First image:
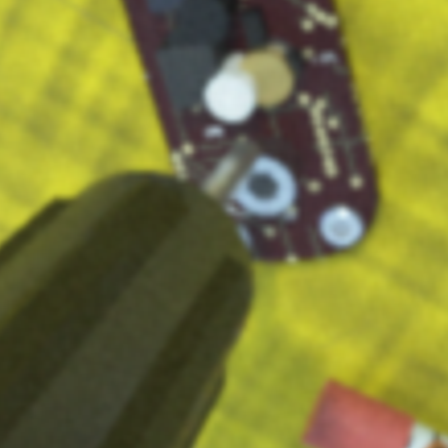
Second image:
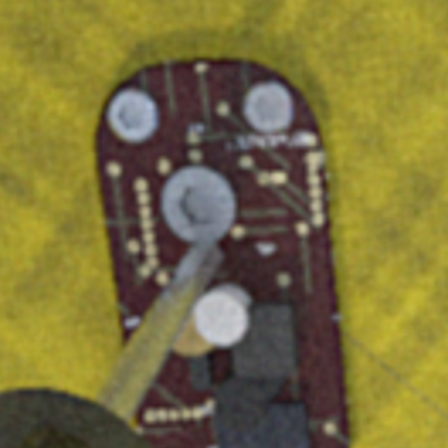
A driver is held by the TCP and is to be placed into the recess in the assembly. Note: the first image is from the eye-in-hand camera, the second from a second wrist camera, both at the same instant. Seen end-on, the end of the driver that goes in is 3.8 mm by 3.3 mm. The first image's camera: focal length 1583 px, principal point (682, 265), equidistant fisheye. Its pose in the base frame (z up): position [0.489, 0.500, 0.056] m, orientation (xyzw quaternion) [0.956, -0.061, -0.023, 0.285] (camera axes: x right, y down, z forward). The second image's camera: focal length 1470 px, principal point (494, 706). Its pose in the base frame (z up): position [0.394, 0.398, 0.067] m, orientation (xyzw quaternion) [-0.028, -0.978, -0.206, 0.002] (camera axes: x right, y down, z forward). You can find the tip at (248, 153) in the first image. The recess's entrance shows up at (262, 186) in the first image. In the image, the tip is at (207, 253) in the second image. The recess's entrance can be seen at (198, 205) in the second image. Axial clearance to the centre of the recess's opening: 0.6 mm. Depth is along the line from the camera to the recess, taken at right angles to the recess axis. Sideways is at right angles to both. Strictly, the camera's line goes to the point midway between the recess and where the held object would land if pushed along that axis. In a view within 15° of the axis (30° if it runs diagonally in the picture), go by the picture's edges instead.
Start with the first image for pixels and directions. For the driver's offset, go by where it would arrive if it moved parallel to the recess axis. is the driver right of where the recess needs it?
no
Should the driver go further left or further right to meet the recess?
right
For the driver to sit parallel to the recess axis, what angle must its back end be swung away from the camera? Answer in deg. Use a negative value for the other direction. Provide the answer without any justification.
17
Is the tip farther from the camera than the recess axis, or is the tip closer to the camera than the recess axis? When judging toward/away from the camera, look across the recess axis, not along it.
closer
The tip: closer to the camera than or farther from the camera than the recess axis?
closer
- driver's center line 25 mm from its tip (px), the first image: (205, 205)
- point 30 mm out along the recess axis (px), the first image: (200, 330)
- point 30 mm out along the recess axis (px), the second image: (144, 235)
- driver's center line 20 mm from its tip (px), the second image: (159, 332)
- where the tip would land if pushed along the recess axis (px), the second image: (208, 252)
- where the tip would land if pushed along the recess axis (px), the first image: (249, 150)
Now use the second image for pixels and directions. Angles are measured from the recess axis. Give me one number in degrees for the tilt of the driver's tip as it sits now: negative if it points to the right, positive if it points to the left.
-6°
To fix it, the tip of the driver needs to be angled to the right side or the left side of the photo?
It needs to be angled to the left side.
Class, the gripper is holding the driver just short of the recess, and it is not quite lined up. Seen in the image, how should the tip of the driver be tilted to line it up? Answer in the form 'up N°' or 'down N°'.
down 16°
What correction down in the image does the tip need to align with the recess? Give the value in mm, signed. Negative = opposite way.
-5.1
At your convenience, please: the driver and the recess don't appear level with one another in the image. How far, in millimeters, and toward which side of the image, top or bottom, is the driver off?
Toward the bottom, 5.1 mm
